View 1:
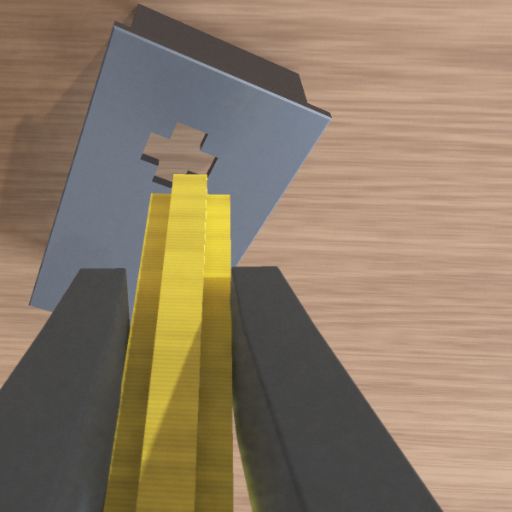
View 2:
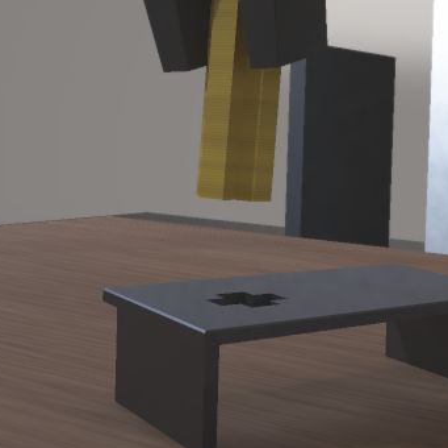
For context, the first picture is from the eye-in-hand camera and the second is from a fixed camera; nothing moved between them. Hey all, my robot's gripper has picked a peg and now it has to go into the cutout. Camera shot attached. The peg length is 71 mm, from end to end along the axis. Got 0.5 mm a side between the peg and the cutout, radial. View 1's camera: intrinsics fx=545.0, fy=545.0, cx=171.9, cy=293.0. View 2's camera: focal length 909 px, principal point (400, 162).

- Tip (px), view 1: (190, 207)
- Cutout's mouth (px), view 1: (178, 158)
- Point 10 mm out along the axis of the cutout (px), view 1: (177, 182)
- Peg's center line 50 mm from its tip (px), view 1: (174, 436)
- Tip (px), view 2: (233, 198)
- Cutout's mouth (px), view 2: (247, 299)
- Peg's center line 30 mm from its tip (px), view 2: (244, 59)
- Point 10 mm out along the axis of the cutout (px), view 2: (248, 253)
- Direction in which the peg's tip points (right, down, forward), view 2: [-0.08, 1.00, 0.01]
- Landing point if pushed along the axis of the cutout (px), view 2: (230, 298)
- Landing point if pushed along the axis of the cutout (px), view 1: (192, 151)

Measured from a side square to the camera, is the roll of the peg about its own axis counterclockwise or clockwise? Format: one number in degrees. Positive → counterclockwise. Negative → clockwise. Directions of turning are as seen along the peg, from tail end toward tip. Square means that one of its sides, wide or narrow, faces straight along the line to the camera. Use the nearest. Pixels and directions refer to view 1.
3

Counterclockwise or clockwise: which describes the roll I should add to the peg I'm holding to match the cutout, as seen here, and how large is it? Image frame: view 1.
Clockwise, 23°.

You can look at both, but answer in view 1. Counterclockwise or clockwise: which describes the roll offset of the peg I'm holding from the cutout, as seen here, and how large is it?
Counterclockwise, 23°.

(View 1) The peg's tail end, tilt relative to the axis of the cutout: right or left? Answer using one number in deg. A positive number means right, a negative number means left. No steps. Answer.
-1

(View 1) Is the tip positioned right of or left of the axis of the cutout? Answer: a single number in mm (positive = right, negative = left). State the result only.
3.0

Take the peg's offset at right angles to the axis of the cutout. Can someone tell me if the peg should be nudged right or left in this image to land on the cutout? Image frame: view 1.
It should be nudged left.

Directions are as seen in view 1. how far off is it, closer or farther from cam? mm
closer, 2.0 mm

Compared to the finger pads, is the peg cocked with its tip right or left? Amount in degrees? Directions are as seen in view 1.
Right, 3 degrees

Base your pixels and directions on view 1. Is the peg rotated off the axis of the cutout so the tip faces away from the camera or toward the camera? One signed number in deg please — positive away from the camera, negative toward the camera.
-3
